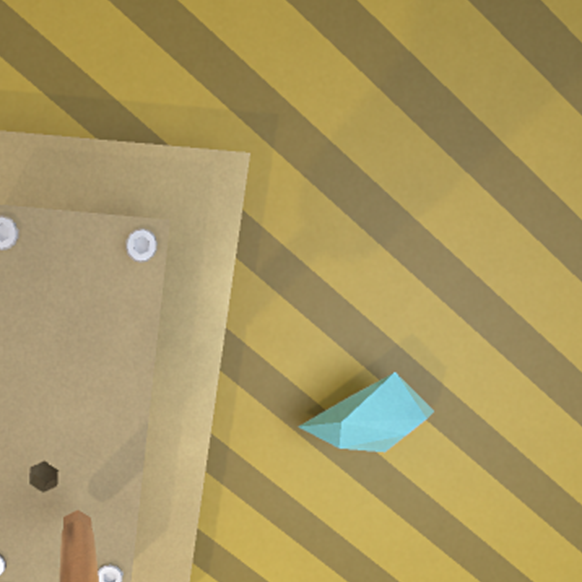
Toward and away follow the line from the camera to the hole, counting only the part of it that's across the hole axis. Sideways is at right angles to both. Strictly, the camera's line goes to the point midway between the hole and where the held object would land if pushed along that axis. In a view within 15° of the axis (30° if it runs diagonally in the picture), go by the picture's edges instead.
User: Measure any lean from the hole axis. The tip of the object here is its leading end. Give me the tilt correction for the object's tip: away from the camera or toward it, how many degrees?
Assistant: Toward the camera, 4.8°

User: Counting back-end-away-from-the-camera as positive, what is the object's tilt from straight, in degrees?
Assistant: -4.8 degrees

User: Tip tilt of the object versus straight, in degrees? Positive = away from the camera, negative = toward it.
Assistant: +4.8°

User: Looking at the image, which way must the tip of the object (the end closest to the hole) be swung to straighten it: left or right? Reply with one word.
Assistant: right

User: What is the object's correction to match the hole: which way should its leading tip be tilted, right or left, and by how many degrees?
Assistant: Right, 4.5 degrees

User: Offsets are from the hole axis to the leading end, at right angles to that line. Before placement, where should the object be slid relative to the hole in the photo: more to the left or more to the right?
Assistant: It should be slid more to the left.

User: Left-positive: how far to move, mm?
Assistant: 11.4 mm

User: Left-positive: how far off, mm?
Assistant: -11.4 mm

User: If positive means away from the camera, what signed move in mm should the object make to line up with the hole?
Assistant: -4.2 mm

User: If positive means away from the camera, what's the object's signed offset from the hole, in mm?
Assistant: +4.2 mm

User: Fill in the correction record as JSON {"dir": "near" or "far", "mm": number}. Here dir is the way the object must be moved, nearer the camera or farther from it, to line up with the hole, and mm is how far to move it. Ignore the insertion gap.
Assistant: {"dir": "near", "mm": 4.2}
